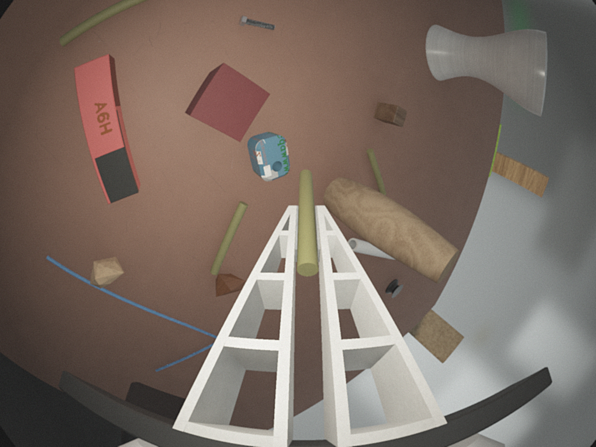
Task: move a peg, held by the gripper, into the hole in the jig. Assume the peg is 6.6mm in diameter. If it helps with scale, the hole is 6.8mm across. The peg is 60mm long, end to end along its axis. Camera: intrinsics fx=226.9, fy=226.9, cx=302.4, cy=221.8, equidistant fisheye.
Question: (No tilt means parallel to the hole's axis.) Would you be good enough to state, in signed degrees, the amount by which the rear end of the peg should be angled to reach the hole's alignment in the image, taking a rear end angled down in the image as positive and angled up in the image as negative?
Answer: -24°

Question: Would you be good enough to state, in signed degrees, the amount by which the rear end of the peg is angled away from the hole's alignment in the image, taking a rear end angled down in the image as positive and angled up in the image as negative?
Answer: +24°

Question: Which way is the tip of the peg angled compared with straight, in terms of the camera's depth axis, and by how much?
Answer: Away from the camera, 22°

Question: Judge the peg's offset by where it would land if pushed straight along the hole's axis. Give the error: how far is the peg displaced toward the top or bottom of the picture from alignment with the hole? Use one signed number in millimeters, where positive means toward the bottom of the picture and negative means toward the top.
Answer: -4 mm
